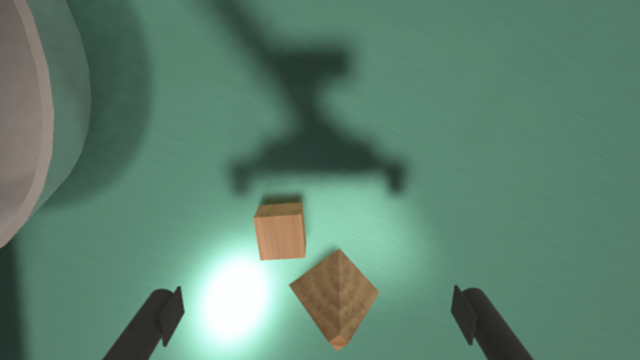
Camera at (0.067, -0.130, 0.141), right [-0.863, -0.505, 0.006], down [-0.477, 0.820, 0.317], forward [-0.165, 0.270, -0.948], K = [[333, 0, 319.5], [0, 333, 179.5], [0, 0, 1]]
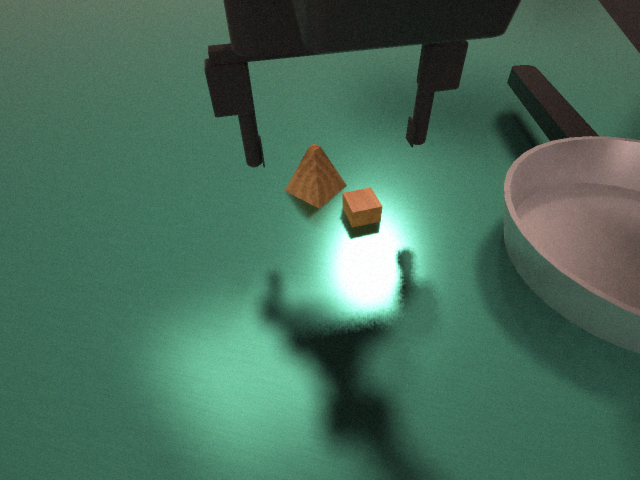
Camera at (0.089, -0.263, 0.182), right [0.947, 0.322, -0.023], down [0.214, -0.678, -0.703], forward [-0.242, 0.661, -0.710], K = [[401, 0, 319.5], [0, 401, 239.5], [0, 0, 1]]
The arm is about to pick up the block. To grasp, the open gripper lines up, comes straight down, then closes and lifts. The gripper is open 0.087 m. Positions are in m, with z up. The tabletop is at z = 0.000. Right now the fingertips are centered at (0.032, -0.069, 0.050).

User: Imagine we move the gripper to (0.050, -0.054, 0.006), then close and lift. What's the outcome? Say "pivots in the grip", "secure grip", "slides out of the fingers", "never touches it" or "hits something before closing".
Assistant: secure grip

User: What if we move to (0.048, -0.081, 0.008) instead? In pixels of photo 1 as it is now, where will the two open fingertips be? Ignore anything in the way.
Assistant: (195, 198) and (399, 197)

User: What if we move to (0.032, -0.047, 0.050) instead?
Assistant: (158, 345) and (413, 344)

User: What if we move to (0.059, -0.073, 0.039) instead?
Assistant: (126, 235) and (382, 234)
